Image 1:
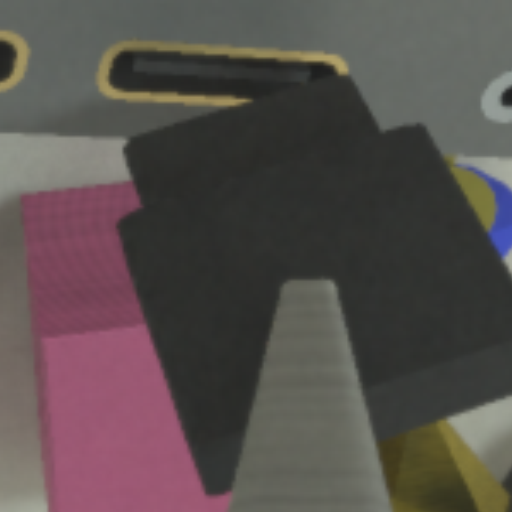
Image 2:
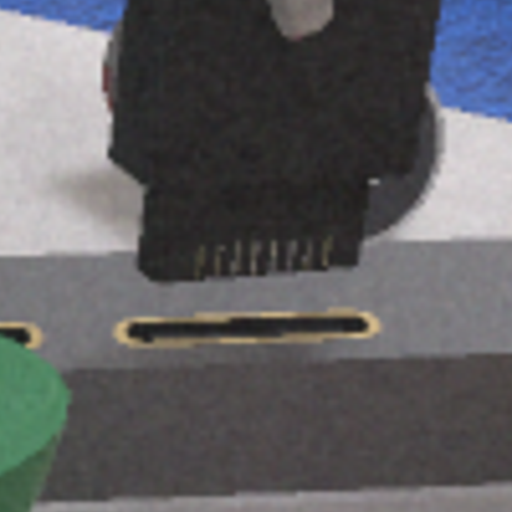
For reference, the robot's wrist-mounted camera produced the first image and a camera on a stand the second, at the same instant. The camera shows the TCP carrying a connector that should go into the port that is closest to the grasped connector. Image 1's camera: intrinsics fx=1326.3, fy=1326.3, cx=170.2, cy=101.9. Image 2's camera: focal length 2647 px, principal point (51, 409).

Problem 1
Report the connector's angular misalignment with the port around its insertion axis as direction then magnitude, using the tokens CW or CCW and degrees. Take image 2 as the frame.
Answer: CCW 22
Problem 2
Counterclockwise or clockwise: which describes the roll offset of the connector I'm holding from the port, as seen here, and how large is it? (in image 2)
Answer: Counterclockwise, 22°.
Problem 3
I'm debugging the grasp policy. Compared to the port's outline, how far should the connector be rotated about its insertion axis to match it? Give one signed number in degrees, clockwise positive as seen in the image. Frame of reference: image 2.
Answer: 22°
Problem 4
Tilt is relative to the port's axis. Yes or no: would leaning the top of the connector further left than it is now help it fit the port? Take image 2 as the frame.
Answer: yes
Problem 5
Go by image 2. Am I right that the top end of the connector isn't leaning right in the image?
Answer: No
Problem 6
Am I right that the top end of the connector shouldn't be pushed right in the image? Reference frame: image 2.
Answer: Yes
